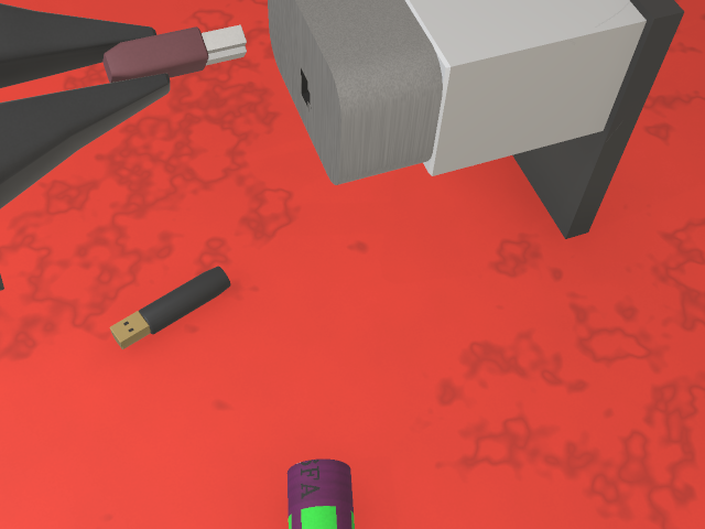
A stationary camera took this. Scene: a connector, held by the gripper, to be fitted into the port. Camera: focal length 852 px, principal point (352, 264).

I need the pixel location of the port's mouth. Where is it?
(304, 87)

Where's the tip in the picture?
(240, 39)

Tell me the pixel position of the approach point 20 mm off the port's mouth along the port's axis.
(246, 101)

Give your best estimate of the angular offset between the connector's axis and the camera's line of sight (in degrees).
73

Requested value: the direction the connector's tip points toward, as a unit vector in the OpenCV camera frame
[0.89, -0.30, 0.35]

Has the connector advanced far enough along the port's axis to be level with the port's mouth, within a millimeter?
No

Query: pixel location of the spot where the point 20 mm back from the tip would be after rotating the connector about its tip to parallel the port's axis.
(186, 51)

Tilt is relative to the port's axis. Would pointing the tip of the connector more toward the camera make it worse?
No

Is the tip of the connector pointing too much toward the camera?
No

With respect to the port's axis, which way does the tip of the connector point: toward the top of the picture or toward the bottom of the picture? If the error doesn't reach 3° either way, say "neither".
neither

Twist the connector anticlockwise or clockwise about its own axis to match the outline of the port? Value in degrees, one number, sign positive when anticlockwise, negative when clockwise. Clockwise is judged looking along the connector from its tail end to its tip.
+30

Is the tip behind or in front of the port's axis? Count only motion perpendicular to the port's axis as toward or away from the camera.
Behind

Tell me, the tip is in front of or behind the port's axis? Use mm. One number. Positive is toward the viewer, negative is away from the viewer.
-32.4

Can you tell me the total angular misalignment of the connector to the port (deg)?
8
